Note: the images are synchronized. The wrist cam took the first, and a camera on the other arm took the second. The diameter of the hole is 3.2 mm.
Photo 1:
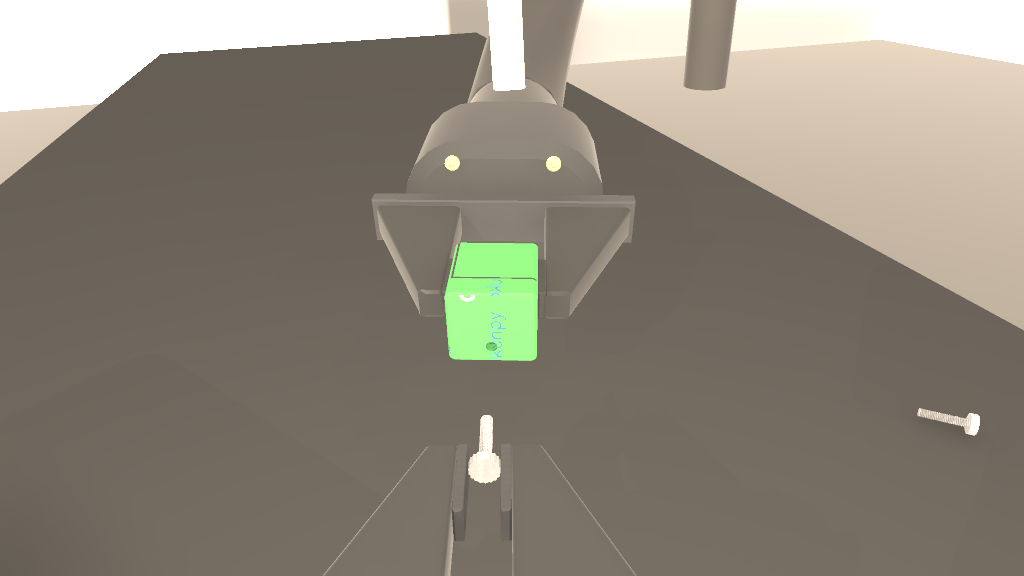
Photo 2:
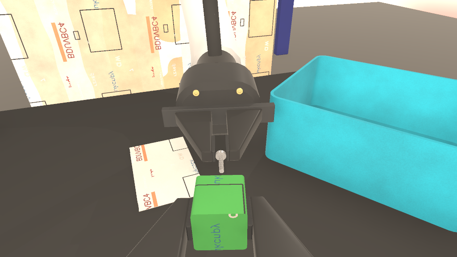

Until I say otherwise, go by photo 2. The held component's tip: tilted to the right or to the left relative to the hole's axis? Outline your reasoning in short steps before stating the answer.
Tip at [221, 171]
10 mm back along its center line: [221, 161]
If it were straight, that would be at [221, 162]
The difference has a component of 0.8 px to the left
At about 1.55 px/mm, that's 0.8 / 1.55 = 0.5 mm
Its tail end leans asin(0.5 / 10) = 3° that way, so its tip points to the right
Answer: Right
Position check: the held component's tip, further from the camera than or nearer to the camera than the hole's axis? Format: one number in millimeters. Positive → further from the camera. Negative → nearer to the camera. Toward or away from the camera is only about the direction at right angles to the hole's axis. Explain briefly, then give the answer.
Photo 2: tip at [221, 171], hole at [221, 200]
Photo 1: tip at [486, 419], hole at [491, 346]
Let g be the gap along the axis, d the offset away from photo 2's camera, and s the offset to the right in photo 2
s ≈ -0.5 mm
In photo 2 it looks 17.2 mm out along the axis: 0.68 g - 0.73 d = 17.2
In photo 1 it looks 17.3 mm out along the axis: 0.62 g + 0.77 d + 0.13 s = 17.3
Solving: g = 26.6 mm, d = 1.2 mm
Answer: 1.2
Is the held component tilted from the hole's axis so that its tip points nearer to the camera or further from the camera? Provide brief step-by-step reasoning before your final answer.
Tip at [221, 171]
10 mm back along its center line: [221, 161]
If it were straight, that would be at [221, 162]
The difference has a component of 1.0 px nearer to the camera
At about 1.28 px/mm, that's 1.0 / 1.28 = 0.8 mm
Its tail end leans asin(0.8 / 10) = 5° that way, so its tip points further from the camera
Answer: Further
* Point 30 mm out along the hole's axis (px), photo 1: [483, 427]
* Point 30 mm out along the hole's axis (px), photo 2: [222, 166]
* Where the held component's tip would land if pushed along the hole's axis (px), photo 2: [220, 201]
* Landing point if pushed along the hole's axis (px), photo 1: [493, 349]
